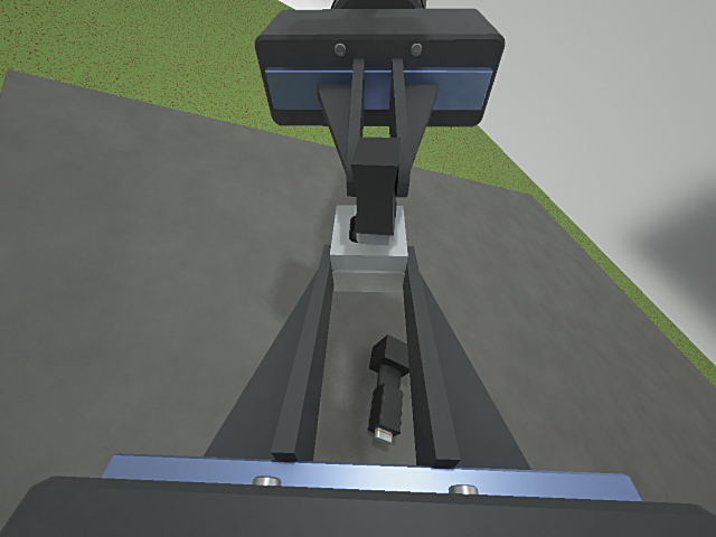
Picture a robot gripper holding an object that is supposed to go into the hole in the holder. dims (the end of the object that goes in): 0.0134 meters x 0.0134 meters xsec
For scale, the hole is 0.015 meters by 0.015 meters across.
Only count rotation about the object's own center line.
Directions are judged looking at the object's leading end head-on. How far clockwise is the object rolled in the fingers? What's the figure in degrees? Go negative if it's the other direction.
-6

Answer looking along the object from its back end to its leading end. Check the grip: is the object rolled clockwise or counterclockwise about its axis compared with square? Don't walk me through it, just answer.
Clockwise
